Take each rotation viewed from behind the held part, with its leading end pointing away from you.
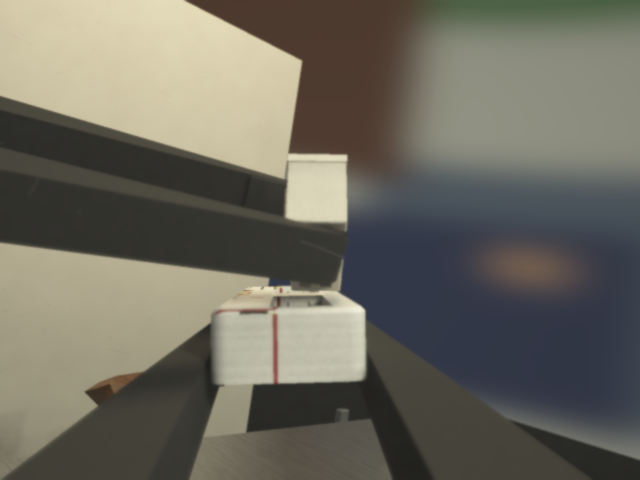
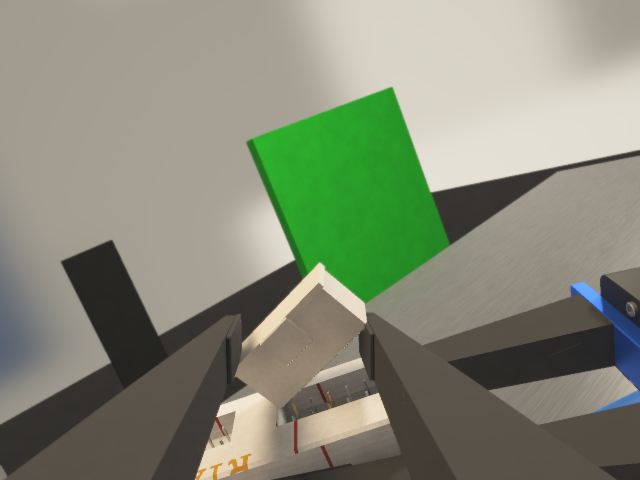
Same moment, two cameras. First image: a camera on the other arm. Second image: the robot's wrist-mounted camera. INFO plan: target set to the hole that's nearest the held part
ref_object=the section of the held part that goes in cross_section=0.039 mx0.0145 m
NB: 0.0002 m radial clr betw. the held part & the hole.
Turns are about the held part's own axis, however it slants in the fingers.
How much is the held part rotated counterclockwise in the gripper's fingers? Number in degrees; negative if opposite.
-5
